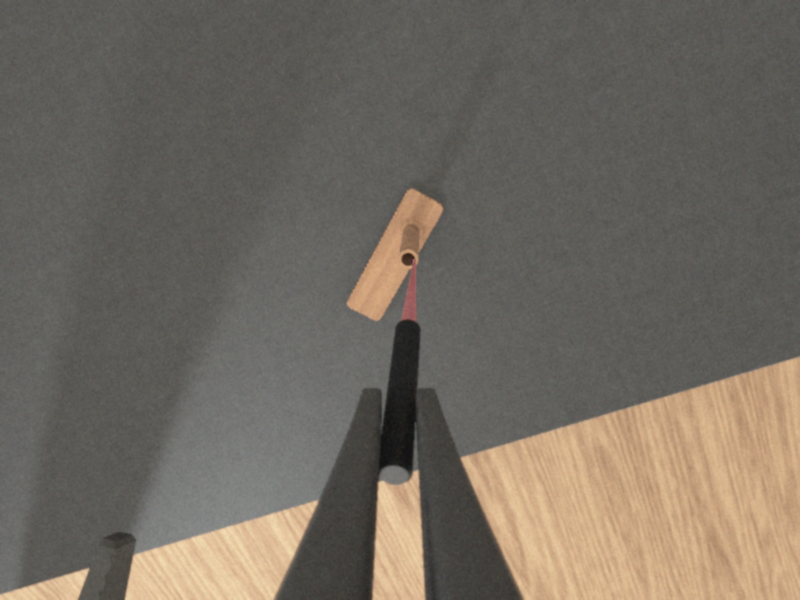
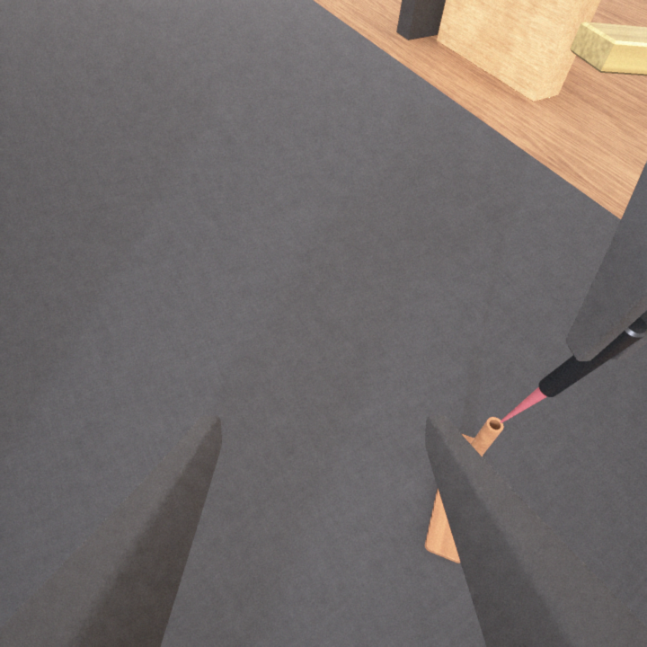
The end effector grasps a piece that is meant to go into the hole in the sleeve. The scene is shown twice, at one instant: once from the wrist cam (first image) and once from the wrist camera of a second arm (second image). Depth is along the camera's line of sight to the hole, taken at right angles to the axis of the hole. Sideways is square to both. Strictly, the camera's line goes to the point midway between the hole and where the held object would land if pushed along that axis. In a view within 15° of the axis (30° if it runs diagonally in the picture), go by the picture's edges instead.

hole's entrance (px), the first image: (408, 259)
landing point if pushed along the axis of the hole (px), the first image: (414, 258)
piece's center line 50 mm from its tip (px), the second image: (543, 391)
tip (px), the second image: (500, 422)
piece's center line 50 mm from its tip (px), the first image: (408, 321)
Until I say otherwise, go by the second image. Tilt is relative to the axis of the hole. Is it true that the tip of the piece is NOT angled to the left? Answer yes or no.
no
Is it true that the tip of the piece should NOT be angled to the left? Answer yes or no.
yes
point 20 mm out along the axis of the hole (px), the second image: (508, 407)
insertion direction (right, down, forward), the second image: [-0.07, 0.62, 0.78]
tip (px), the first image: (414, 259)
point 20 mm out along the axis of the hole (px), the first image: (406, 272)
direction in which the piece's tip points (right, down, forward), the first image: [0.07, -0.52, 0.85]
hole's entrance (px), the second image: (495, 424)
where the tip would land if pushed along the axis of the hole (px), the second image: (499, 423)
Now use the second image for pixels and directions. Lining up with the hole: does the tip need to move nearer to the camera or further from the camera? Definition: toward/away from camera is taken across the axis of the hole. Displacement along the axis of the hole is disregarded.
nearer
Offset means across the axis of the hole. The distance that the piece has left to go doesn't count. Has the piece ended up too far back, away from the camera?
Yes
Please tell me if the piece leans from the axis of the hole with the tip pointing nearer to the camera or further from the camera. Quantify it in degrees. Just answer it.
further, 8°
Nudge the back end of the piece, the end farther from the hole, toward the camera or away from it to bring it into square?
Away from it
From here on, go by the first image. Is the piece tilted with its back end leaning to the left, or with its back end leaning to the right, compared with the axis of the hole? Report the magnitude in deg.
0°
